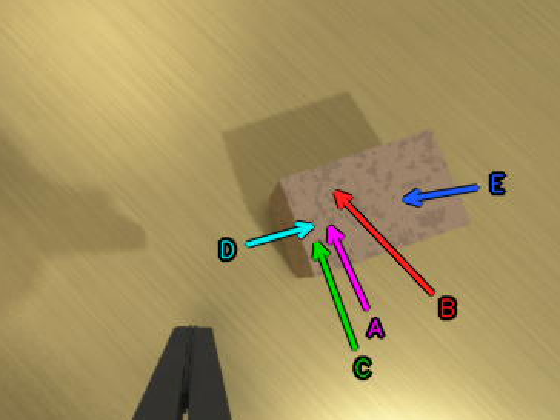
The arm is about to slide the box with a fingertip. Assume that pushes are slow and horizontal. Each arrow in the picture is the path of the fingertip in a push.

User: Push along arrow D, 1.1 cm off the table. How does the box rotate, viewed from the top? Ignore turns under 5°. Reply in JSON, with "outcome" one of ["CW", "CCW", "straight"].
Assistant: {"outcome": "straight"}
